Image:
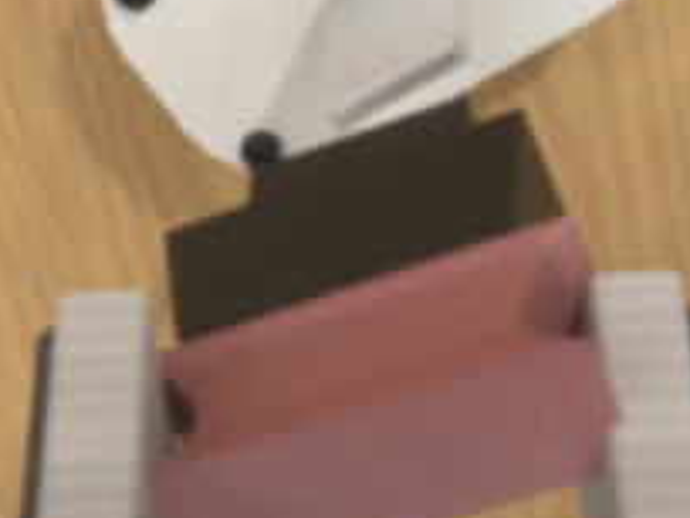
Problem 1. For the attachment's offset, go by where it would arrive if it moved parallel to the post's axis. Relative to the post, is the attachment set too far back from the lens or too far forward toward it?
Too far back from the lens, 1.6 mm.
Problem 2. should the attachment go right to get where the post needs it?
yes
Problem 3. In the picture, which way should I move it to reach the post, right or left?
right
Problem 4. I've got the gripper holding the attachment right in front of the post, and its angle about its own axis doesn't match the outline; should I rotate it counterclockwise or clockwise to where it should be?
Rotate it 10.3° counterclockwise.
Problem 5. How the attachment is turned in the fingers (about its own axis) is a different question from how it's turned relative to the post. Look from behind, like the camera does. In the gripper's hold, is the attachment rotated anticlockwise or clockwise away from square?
It's rotated anticlockwise by 20.6 degrees.
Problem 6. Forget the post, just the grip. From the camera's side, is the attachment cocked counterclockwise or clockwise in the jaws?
counterclockwise
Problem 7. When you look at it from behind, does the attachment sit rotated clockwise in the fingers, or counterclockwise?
counterclockwise
